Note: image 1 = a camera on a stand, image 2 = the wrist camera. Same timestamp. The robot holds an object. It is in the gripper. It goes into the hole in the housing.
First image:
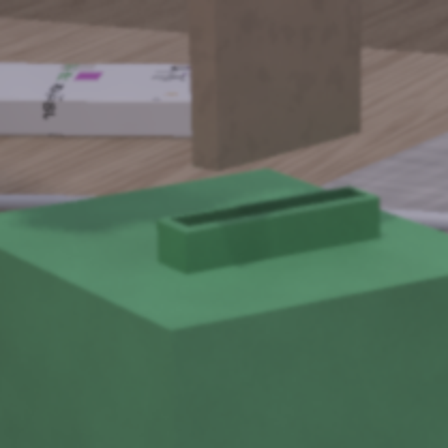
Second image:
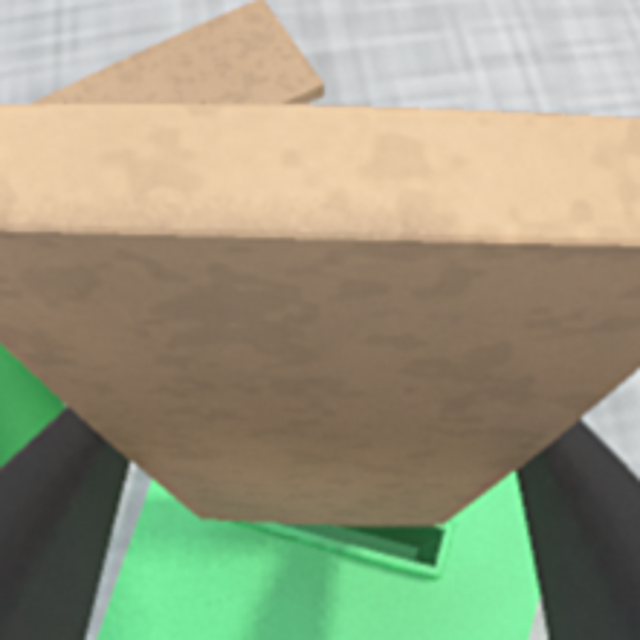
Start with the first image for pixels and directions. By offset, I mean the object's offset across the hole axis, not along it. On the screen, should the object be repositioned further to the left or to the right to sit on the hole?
It should be repositioned further to the left.
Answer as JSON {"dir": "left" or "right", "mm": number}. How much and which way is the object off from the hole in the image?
{"dir": "right", "mm": 2}
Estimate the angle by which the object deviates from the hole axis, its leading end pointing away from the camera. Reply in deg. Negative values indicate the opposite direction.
0
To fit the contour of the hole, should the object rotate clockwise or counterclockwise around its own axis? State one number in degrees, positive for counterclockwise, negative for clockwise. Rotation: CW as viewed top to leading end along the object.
-15
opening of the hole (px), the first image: [270, 206]
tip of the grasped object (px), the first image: [278, 149]
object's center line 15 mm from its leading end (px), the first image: [277, 59]
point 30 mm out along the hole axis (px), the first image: [267, 26]
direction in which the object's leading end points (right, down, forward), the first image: [0.01, 0.89, 0.47]
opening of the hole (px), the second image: [330, 518]
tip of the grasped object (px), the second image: [322, 505]
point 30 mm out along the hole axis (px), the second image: [333, 492]
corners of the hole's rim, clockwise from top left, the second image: [227, 466], [446, 529], [435, 568], [214, 504]
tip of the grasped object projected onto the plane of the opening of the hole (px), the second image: [321, 512]
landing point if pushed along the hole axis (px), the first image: [279, 205]
